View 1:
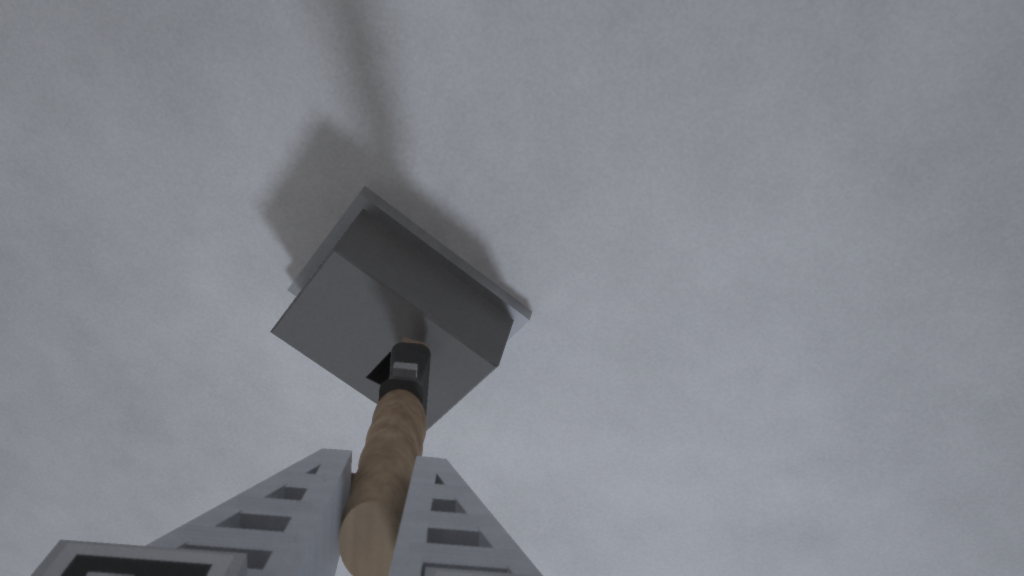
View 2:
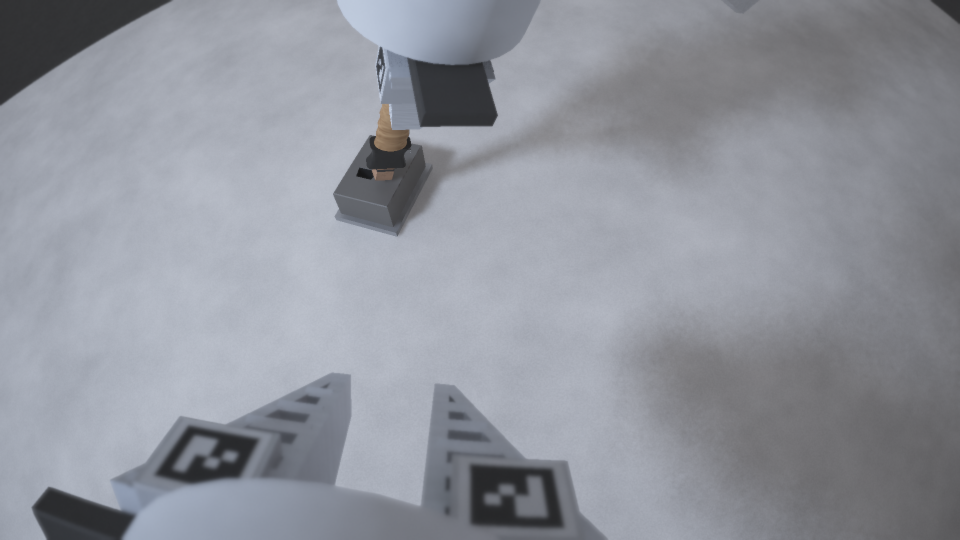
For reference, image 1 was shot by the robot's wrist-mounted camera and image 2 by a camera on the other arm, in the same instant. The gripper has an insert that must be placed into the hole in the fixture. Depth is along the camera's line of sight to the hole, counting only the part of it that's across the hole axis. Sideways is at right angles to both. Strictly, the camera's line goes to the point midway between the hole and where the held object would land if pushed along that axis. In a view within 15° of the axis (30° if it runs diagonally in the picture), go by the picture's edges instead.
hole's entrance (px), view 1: (388, 372)
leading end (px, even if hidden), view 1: (415, 359)
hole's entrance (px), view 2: (366, 173)
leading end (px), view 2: (382, 175)
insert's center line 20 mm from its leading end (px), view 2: (388, 151)
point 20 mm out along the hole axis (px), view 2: (357, 145)
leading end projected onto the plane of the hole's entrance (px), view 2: (384, 180)
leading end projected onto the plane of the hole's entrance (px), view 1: (419, 349)

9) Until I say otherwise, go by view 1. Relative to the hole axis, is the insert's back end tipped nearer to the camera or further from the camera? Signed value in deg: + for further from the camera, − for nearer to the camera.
-19.1

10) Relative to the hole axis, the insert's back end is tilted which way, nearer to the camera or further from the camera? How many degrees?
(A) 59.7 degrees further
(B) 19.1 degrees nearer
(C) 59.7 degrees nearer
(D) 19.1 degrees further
B

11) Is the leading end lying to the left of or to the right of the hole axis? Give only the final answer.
right

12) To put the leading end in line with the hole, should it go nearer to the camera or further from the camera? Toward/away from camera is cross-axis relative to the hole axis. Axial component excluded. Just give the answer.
further

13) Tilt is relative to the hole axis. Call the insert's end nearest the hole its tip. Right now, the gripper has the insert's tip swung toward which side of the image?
Left

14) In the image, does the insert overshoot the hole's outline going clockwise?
No.

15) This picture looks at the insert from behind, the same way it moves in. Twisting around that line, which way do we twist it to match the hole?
Clockwise.

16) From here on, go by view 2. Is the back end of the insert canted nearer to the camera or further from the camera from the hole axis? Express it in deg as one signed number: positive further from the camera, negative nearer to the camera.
-13.0
